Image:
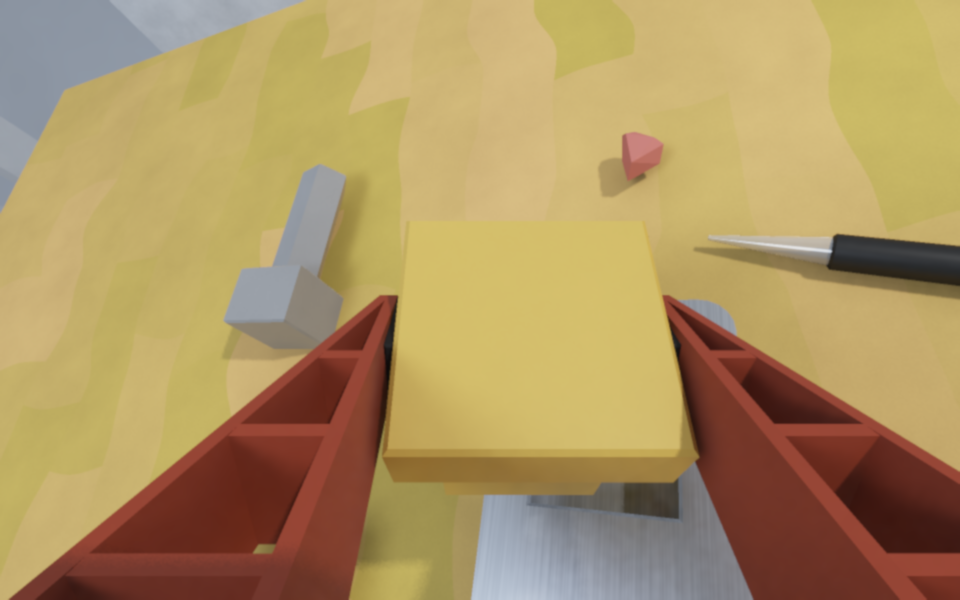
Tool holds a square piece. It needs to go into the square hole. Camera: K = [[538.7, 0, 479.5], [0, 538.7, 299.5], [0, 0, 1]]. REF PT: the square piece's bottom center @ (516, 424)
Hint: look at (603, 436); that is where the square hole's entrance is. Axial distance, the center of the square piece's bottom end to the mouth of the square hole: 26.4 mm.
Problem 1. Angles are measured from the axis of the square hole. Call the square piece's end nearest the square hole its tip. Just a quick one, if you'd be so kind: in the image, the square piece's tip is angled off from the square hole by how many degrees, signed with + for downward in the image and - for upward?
+6.9°

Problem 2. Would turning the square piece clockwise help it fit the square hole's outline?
Yes.

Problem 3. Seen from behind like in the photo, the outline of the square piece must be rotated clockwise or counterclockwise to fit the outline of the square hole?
clockwise

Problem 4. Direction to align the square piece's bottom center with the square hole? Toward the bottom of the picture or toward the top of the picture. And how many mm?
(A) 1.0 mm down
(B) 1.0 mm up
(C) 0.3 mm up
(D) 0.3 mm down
B

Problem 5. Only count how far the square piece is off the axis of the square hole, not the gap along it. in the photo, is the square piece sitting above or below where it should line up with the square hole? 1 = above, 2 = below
2
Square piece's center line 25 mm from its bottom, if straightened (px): (486, 399)

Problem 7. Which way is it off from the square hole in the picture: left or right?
Left

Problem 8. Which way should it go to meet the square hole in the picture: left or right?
Right
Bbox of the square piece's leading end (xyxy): [445, 363, 593, 494]

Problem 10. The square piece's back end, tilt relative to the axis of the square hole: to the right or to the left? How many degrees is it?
19.9 degrees right

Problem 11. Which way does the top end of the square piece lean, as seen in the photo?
Right
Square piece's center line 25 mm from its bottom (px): (522, 385)
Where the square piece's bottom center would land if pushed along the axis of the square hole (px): (540, 444)
